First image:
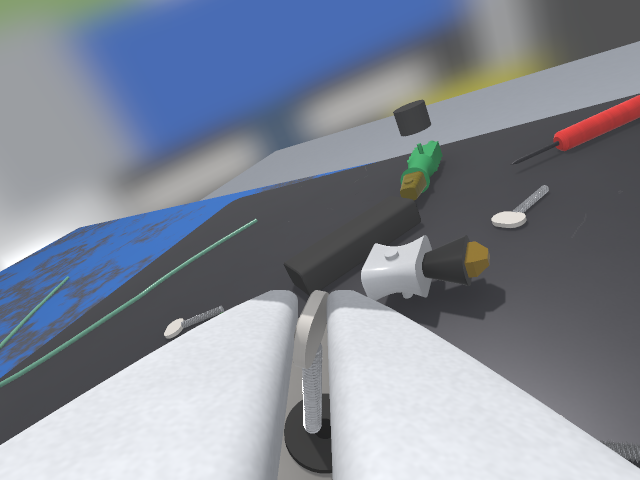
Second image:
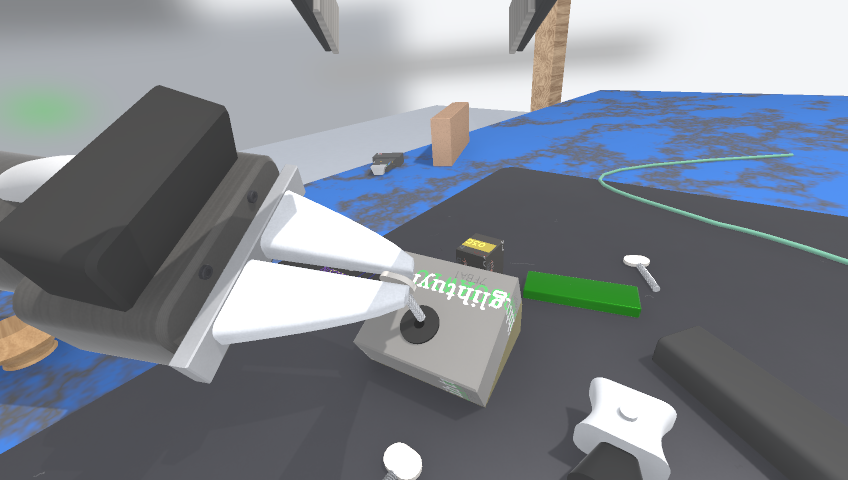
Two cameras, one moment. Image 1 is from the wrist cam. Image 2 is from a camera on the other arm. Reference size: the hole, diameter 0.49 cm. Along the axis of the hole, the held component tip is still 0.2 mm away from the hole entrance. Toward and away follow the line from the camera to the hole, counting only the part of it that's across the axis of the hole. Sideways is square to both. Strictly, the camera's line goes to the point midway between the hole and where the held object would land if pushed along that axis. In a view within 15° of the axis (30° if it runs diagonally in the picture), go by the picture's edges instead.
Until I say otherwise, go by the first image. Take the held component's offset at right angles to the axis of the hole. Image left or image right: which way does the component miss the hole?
Image left
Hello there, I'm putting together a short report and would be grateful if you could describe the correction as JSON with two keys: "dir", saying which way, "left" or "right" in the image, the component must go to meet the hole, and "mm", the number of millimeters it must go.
{"dir": "right", "mm": 2.7}
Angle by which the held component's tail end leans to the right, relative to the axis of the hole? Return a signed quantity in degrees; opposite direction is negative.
0.3
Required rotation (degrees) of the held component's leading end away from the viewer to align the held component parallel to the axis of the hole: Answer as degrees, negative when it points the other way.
-1.0
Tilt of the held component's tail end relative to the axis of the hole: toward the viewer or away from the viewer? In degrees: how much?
1.0 deg toward
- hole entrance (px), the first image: (324, 428)
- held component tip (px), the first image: (312, 425)
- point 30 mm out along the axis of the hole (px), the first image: (326, 328)
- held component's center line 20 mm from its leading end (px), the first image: (312, 364)
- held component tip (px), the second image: (421, 317)
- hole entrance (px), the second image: (419, 323)
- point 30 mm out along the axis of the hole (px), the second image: (396, 288)
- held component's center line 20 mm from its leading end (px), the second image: (406, 295)
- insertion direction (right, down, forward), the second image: [0.27, 0.61, 0.74]
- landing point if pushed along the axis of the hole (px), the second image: (421, 317)
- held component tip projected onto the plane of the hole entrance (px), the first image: (312, 426)
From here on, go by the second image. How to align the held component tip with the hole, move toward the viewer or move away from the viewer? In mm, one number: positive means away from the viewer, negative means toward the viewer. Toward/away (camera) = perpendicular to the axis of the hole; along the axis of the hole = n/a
-1.8
